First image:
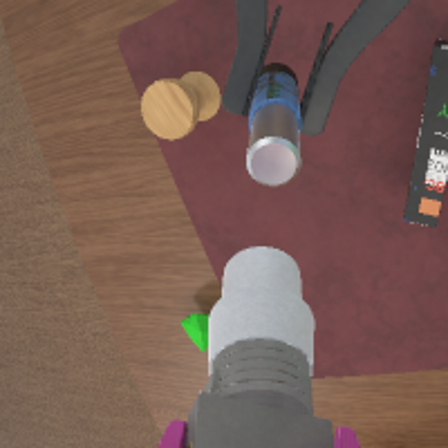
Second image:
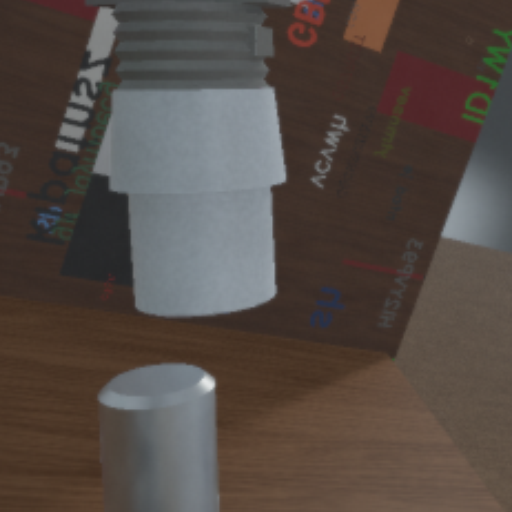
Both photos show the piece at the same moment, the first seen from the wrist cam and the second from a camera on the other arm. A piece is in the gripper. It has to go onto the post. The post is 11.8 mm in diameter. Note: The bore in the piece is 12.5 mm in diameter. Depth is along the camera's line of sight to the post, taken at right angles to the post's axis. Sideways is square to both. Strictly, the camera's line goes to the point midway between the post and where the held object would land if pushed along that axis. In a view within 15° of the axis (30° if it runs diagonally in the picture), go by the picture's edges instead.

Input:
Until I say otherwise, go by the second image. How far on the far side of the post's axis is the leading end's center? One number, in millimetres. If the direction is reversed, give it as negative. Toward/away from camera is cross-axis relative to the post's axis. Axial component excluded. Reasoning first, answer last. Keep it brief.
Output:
The second image: leading end at (207, 299), post at (157, 379)
The first image: leading end at (262, 276), post at (273, 164)
Let g be the gap along the axis, d the offset away from the second image's camera, and s the offset to the right in the second image
s ≈ 6.1 mm
In the second image it looks 10.2 mm out along the axis: 0.94 g + 0.34 d - 0.01 s = 10.2
In the first image it looks 27.2 mm out along the axis: 0.42 g + 0.9 d + 0.13 s = 27.2
Solving: g = 0.4 mm, d = 29.2 mm
Answer: 29.2
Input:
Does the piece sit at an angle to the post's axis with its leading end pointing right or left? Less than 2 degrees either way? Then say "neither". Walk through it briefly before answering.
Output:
Leading end at (207, 299)
30 mm back along its center line: (195, 88)
If it were straight, that would be at (200, 89)
The difference has a component of 4.7 px left
At about 7.78 px/mm, that's 4.7 / 7.78 = 0.6 mm
Its tail end leans asin(0.6 / 30) = 1° that way, so its leading end points right
Answer: neither
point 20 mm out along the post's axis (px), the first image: (272, 211)
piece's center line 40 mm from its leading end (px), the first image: (260, 413)
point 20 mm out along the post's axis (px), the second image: (150, 200)
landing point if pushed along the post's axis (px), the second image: (207, 303)
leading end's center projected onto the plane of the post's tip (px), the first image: (262, 275)
